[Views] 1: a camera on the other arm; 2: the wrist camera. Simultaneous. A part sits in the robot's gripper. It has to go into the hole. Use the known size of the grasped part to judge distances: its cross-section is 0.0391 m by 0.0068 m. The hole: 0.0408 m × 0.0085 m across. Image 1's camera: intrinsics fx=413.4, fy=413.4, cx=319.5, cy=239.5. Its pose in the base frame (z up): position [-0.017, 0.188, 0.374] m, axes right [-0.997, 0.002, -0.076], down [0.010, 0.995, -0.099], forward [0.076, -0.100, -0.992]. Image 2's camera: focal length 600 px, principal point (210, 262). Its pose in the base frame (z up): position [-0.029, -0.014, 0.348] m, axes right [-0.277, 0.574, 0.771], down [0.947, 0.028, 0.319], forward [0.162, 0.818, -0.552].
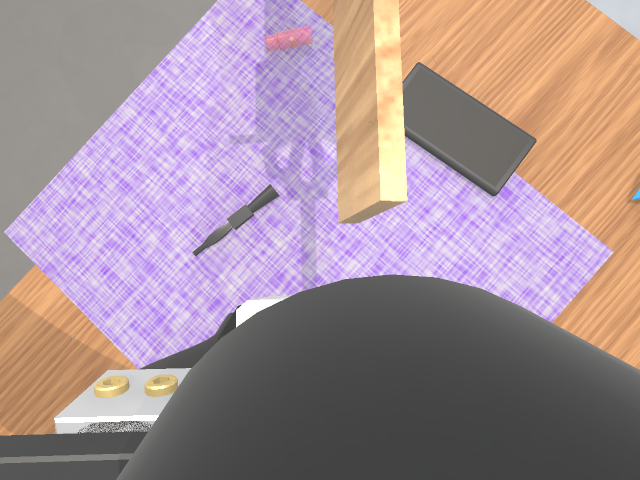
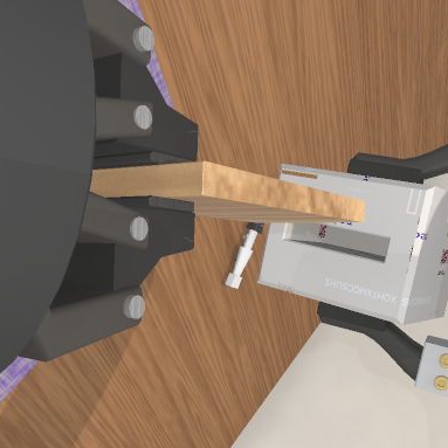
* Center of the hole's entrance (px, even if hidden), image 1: (342, 295)
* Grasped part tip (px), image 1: (367, 214)
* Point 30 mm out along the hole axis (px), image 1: (340, 190)
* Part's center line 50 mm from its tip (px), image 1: (362, 48)
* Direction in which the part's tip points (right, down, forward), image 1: [0.02, 1.00, -0.10]
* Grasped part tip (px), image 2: (308, 212)
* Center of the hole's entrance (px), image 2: (333, 238)
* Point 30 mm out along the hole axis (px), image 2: (294, 234)
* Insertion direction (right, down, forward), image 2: [0.59, 0.02, 0.81]
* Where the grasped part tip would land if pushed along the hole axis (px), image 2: (337, 217)
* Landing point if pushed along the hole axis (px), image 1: (370, 295)
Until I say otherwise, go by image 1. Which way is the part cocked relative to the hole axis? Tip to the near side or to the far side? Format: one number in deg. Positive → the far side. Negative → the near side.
1
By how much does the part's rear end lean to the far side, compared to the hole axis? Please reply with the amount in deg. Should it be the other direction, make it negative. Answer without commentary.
-1
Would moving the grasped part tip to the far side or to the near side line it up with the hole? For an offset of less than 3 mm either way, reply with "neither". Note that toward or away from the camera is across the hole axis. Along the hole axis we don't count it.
neither
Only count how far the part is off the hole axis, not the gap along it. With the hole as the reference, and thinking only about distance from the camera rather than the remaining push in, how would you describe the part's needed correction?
Closer to the camera
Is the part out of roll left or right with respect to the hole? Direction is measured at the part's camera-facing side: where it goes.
Right
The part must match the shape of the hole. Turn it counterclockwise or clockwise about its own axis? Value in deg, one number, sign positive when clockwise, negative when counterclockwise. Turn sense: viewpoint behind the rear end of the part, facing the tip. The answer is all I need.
11
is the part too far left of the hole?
no
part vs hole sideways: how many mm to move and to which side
7.7 mm, left
